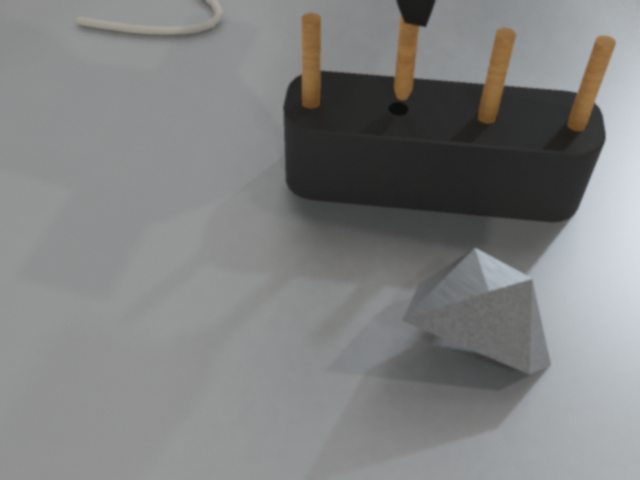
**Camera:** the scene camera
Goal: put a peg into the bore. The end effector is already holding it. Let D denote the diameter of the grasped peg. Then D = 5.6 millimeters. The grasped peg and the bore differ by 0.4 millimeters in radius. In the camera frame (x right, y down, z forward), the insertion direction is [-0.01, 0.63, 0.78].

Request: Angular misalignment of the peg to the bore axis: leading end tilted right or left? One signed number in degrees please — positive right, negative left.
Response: +1
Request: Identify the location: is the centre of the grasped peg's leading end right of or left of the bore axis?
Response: right
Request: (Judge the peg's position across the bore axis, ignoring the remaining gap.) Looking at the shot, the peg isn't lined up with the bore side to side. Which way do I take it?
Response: Left
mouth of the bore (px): (398, 108)
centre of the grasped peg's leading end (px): (402, 96)
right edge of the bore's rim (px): (408, 109)
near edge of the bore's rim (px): (397, 115)
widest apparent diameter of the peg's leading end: 11 px
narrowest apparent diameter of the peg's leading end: 7 px
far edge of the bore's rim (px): (399, 102)
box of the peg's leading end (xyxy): [396, 92, 407, 100]
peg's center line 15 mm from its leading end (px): (406, 57)
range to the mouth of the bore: 25.2 cm
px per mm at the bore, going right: 3.2
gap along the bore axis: 5 mm
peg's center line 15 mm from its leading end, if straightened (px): (406, 57)
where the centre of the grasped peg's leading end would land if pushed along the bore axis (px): (400, 108)
